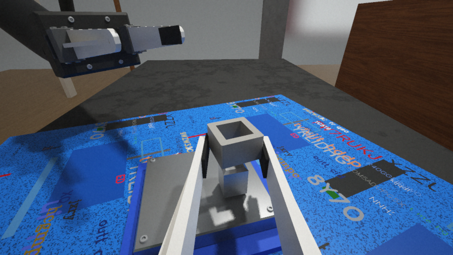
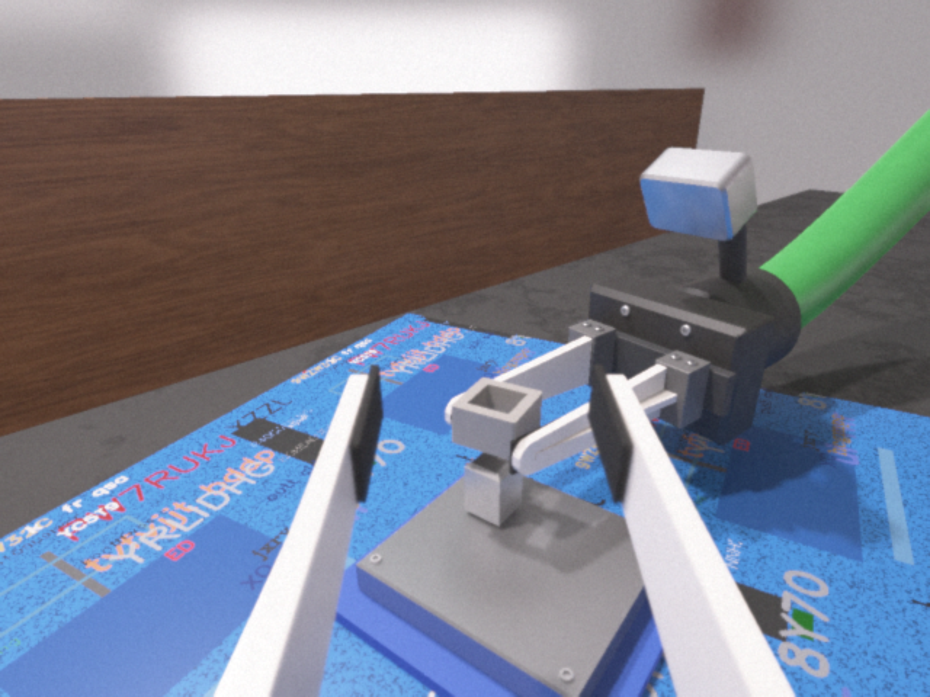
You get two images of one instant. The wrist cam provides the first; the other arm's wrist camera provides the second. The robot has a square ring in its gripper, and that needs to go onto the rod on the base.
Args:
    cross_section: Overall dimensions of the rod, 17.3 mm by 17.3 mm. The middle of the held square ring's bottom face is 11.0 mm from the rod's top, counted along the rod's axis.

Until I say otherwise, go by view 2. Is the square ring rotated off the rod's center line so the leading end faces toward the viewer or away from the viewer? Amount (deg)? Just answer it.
0°

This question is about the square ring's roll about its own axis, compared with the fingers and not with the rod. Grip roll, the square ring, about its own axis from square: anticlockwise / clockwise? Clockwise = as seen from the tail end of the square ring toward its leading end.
anticlockwise

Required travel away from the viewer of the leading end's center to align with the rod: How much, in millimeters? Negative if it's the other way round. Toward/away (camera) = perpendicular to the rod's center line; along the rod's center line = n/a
-1.6

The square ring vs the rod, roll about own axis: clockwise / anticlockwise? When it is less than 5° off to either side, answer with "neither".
anticlockwise

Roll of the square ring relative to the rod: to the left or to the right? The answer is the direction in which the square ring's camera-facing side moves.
right
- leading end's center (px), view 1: [233, 151]
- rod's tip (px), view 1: [232, 162]
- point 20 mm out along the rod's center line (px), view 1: [233, 138]
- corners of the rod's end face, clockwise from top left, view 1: [221, 158], [238, 155], [244, 167], [225, 170]
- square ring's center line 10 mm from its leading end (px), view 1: [233, 138]
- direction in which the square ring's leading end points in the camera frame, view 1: [0.00, 0.87, 0.49]
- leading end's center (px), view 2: [497, 435]
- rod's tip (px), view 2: [493, 460]
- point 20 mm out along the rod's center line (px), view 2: [494, 417]
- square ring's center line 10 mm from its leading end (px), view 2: [497, 413]
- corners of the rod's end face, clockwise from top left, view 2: [470, 462], [489, 447], [516, 458], [498, 474]
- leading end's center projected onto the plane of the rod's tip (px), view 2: [496, 458]
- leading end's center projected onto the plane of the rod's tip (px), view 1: [233, 164]

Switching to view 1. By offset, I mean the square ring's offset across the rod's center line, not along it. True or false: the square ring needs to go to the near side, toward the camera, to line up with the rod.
False
